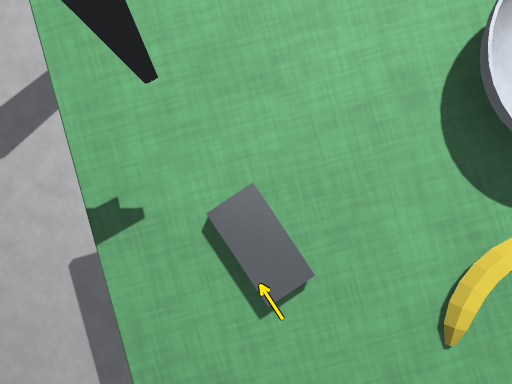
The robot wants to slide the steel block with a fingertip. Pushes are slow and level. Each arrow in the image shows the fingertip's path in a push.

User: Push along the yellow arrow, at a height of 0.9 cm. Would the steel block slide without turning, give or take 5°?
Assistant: No

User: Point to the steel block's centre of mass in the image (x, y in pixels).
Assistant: (260, 242)
